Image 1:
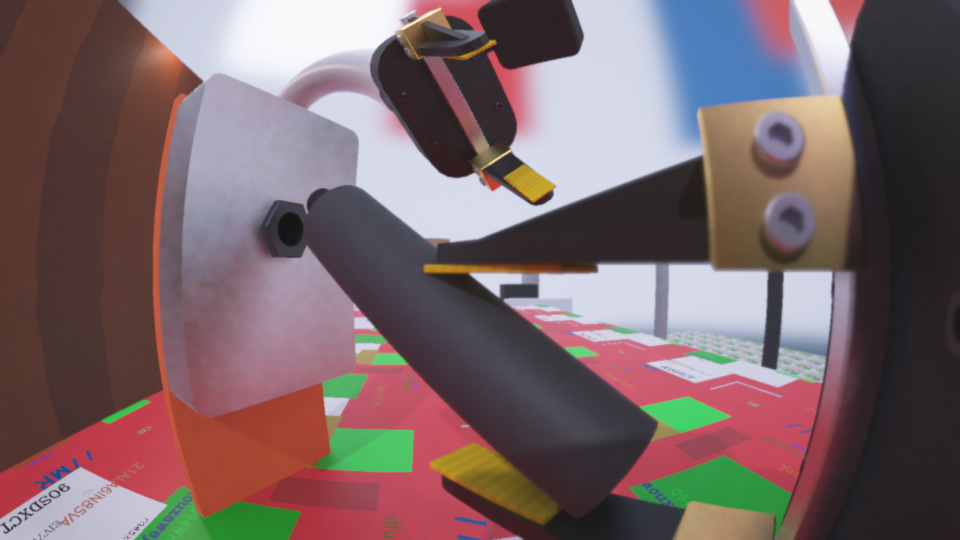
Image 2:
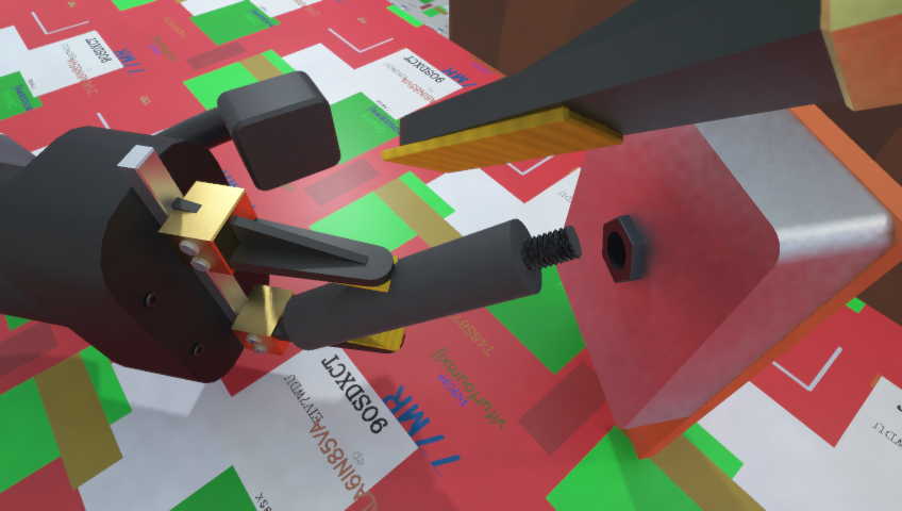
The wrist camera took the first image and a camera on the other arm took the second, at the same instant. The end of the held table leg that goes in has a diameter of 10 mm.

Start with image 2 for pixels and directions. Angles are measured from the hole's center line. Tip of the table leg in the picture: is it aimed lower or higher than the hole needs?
higher
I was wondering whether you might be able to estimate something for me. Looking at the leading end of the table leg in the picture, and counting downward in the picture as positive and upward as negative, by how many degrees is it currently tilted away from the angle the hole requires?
-8°
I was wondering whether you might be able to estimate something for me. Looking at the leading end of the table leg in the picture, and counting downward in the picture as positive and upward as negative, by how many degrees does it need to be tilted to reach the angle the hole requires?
+8°
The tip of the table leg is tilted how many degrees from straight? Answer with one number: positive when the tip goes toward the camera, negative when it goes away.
+33°
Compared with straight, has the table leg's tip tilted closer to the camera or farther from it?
Closer to the camera.
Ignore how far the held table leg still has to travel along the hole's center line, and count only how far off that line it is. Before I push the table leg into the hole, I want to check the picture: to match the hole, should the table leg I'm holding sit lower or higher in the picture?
lower
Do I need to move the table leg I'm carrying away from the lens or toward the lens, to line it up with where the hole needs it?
I need to move it away from the lens.
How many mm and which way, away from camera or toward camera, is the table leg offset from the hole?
6.2 mm toward the camera.
